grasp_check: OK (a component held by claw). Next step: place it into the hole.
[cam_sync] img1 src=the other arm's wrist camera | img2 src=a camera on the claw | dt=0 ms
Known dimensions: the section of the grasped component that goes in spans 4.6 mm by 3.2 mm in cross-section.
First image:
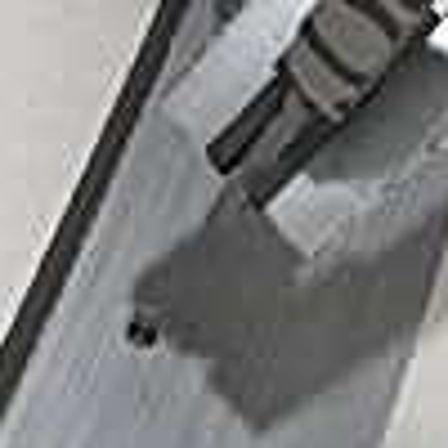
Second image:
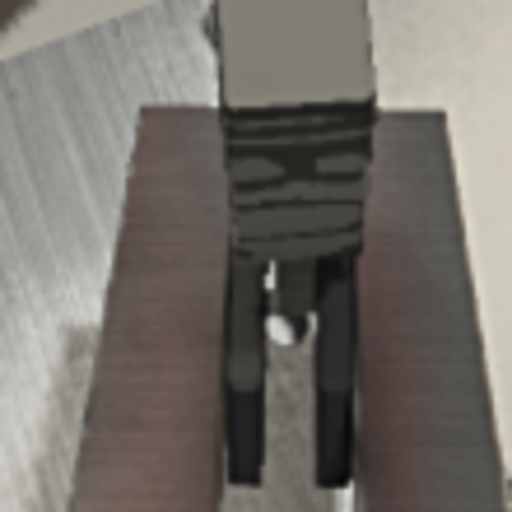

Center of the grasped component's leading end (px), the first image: (218, 223)
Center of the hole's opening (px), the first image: (144, 328)
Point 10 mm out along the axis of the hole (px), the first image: (168, 298)
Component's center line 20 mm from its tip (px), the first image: (287, 128)
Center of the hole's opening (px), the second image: (284, 315)
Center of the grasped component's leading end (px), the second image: (292, 271)
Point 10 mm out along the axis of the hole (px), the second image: (280, 278)
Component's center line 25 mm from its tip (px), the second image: (292, 192)
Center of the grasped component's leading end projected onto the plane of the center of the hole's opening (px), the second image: (302, 361)
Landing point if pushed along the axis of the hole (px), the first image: (156, 300)

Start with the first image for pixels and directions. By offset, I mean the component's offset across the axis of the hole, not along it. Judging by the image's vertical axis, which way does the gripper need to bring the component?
Down

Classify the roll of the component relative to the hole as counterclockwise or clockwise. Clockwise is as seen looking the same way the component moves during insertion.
Clockwise

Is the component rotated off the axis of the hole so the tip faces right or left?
Left

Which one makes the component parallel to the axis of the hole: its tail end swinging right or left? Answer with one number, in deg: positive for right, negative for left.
-3.4

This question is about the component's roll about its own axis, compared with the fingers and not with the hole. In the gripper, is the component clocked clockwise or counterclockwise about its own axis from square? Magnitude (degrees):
4.8° counterclockwise

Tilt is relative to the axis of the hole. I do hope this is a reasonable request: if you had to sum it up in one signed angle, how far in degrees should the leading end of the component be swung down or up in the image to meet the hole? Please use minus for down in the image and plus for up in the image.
+5.8°

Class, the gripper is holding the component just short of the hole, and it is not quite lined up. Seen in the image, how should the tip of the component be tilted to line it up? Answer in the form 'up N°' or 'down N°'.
up 5.8°
